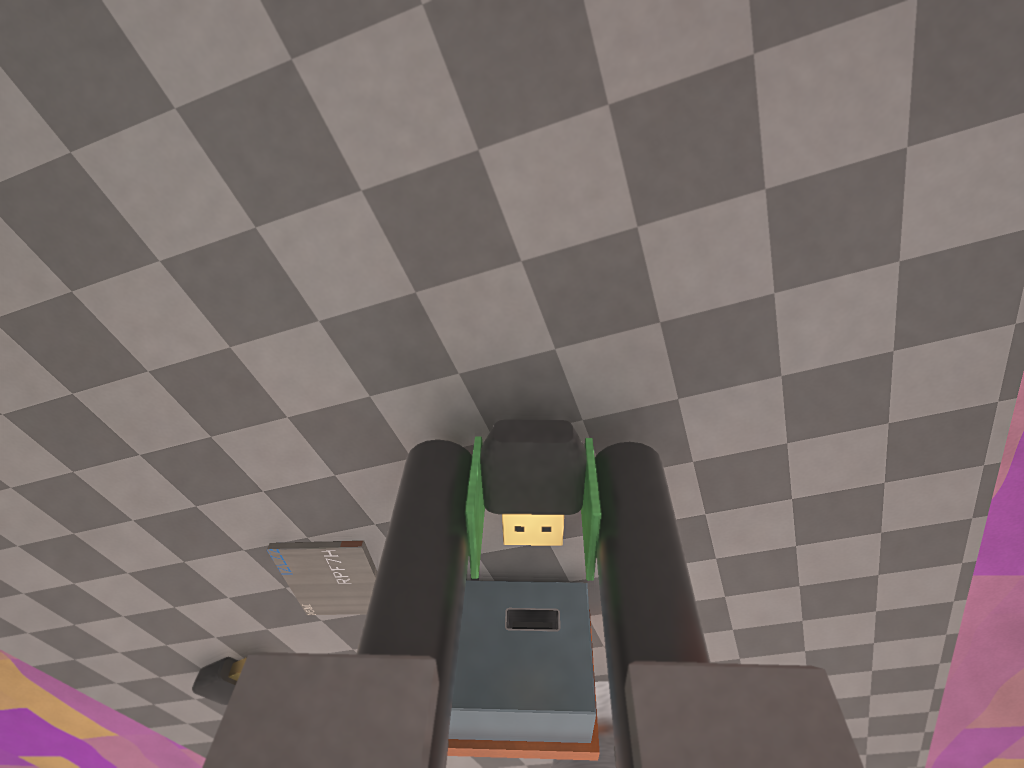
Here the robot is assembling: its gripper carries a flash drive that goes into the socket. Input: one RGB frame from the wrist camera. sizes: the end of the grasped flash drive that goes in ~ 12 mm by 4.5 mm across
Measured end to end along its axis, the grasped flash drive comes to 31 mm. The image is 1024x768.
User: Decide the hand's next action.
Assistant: It's lined up and straight, so guide it straight in.
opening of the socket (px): (532, 619)
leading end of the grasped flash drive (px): (533, 536)
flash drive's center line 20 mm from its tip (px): (533, 472)
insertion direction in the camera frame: [0.02, 0.75, 0.66]
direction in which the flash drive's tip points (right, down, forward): [0.02, 0.75, 0.66]
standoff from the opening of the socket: 33.9 mm
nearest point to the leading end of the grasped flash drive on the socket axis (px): (533, 536)
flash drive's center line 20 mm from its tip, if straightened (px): (533, 472)
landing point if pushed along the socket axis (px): (532, 619)
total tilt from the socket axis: 0°
